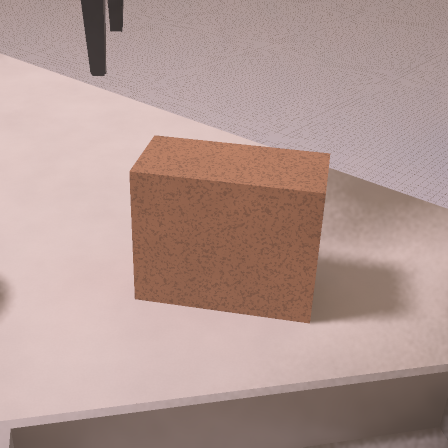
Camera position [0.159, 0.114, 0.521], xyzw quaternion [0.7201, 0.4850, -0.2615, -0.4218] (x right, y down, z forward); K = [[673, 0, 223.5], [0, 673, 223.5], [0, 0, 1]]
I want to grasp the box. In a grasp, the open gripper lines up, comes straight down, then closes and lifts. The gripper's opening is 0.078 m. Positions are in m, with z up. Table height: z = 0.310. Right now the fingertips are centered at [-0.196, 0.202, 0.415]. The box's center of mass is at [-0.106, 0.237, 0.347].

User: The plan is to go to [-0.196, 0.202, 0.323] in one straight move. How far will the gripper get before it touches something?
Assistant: All the way
